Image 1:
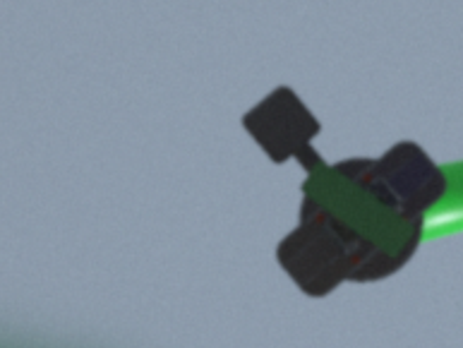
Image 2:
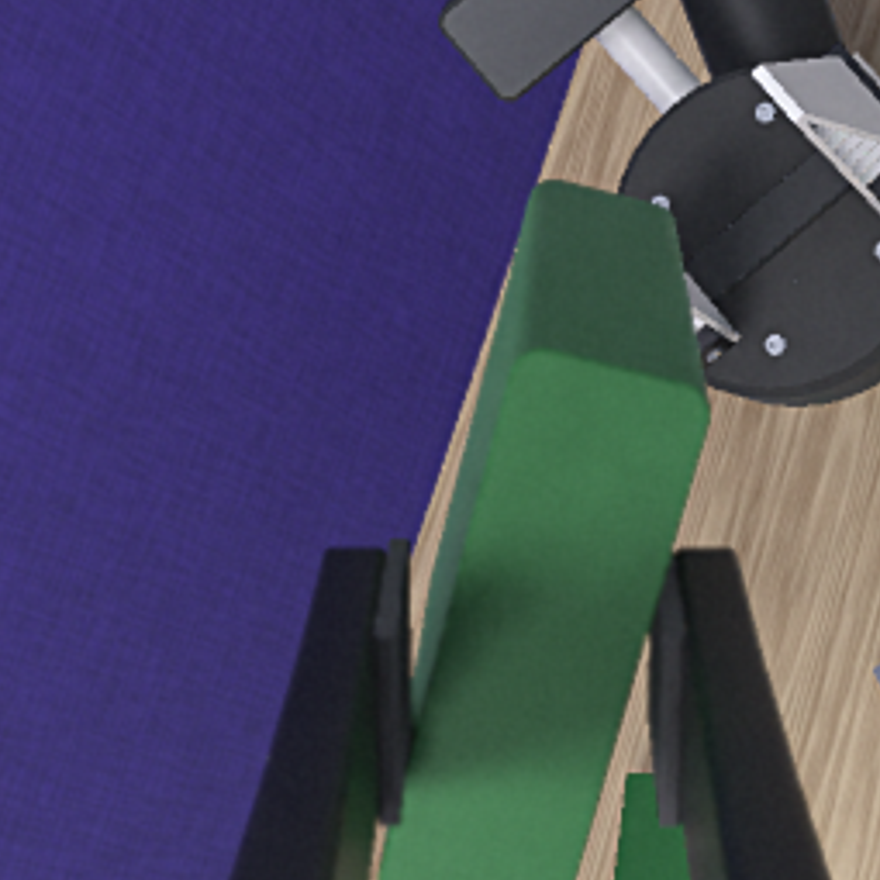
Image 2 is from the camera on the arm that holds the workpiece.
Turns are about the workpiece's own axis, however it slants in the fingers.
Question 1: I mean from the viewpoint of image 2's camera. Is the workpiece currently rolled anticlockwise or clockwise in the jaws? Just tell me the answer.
clockwise
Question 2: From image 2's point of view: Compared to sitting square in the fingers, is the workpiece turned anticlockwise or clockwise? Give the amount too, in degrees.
14 degrees clockwise
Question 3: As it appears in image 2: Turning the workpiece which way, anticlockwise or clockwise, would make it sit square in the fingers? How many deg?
14 degrees anticlockwise
